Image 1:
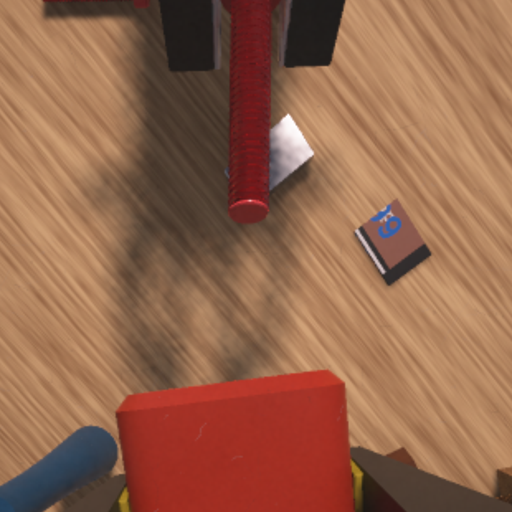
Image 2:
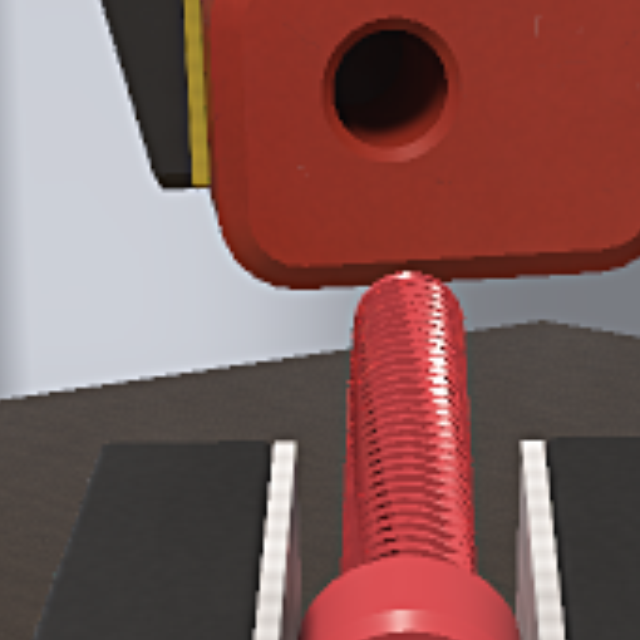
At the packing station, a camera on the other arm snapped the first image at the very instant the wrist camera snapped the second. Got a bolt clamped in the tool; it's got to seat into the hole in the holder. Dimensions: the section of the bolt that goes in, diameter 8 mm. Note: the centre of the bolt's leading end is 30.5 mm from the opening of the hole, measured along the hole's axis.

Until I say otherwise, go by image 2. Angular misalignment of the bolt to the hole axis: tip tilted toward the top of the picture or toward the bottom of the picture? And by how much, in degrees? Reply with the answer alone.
13° up
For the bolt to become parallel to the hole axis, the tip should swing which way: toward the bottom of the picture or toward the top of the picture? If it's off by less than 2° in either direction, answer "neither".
Down
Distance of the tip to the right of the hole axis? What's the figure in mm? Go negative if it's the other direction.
-2.2
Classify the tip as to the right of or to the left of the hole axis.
Left
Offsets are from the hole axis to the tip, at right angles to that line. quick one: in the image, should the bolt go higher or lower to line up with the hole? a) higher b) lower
a
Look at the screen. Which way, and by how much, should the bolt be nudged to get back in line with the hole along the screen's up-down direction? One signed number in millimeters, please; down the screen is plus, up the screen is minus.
-12.3 mm
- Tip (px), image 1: [248, 214]
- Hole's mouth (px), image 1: [254, 378]
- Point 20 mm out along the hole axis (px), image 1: [241, 260]
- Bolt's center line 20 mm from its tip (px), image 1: [249, 110]
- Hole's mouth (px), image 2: [391, 90]
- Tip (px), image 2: [408, 321]
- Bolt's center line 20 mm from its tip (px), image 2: [408, 454]
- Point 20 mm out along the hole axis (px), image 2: [424, 123]
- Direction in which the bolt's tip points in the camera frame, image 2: [0.07, -0.56, 0.82]
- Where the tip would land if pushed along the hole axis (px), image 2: [360, 243]
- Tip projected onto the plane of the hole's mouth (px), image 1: [265, 376]
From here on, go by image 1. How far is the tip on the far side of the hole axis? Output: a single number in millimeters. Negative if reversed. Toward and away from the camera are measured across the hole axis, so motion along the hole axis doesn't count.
12.4
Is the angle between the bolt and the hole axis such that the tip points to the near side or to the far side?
Near side
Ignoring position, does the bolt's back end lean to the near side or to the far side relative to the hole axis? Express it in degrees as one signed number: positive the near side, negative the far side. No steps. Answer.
-13
